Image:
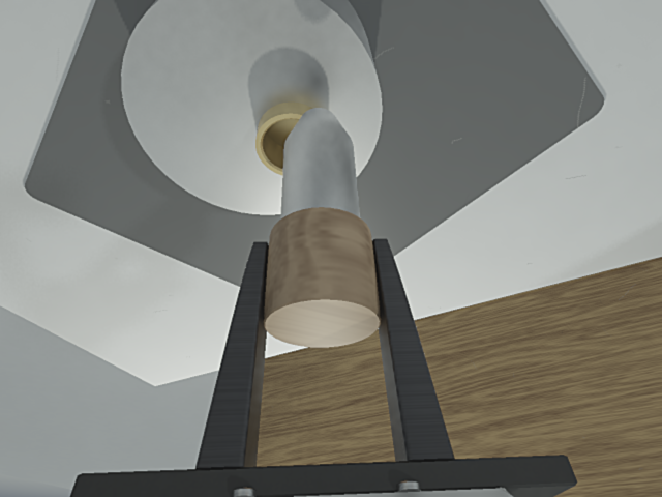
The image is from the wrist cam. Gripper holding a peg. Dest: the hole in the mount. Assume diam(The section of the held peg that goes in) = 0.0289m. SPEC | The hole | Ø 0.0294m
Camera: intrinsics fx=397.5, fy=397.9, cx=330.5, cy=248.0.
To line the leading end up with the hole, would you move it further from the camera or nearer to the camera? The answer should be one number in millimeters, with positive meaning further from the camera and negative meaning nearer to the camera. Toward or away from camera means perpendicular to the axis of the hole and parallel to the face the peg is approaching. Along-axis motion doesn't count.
18.2

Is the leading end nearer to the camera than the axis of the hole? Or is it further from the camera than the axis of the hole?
Nearer

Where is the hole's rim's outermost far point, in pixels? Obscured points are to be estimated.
(292, 172)

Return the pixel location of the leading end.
(318, 124)

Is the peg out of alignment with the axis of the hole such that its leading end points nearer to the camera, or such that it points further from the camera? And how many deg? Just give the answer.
7° nearer

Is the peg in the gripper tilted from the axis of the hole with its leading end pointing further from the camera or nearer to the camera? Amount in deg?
7° nearer

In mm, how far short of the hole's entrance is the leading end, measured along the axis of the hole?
8.7 mm

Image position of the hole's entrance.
(292, 147)

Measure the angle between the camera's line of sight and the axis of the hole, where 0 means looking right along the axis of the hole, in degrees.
33

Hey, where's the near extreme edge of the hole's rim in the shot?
(292, 120)

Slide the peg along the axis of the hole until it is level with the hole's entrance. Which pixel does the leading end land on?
(318, 113)

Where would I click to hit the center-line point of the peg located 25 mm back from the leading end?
(319, 163)

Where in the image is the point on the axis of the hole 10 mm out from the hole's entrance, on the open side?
(291, 159)

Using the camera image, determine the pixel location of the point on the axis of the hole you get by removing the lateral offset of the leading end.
(291, 158)
